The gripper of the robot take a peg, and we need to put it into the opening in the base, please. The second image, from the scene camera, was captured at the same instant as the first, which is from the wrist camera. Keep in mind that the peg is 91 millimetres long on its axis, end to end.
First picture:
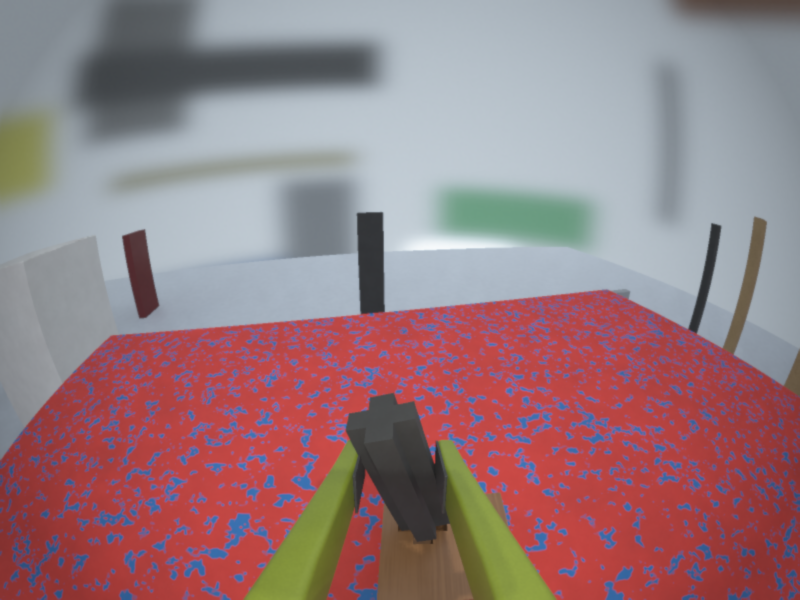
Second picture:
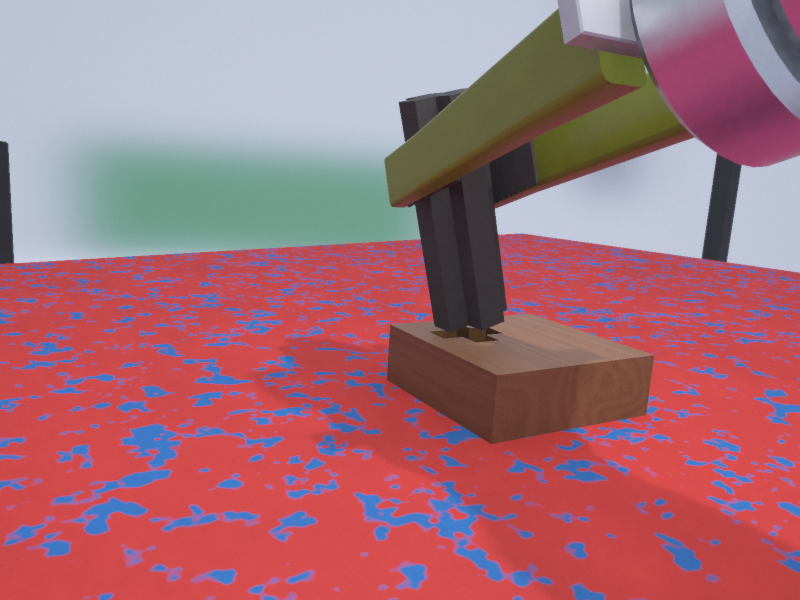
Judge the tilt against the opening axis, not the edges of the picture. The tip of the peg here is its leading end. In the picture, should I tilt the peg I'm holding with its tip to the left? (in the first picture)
Yes
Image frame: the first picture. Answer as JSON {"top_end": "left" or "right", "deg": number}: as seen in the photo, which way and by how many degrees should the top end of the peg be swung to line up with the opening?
{"top_end": "right", "deg": 15}
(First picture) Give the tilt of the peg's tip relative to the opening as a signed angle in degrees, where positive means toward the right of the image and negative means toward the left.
+15°
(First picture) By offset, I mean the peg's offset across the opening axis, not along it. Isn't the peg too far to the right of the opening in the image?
Yes
